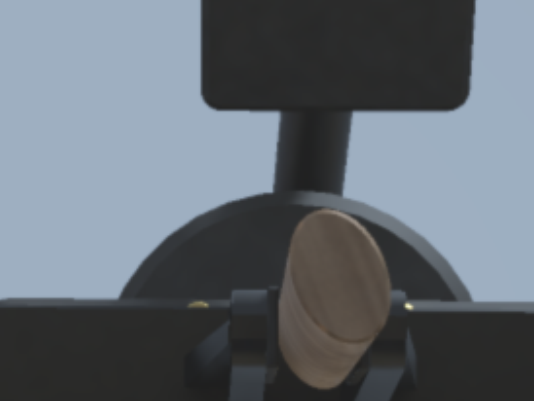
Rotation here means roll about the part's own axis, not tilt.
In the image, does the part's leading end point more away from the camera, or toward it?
toward

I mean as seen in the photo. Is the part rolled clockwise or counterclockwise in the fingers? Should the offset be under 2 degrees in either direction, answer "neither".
counterclockwise

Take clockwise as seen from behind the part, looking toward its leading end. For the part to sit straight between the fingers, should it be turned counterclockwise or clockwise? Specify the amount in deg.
counterclockwise, 22 degrees

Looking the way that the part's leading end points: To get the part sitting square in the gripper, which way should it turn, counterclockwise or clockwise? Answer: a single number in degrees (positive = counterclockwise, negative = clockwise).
+22
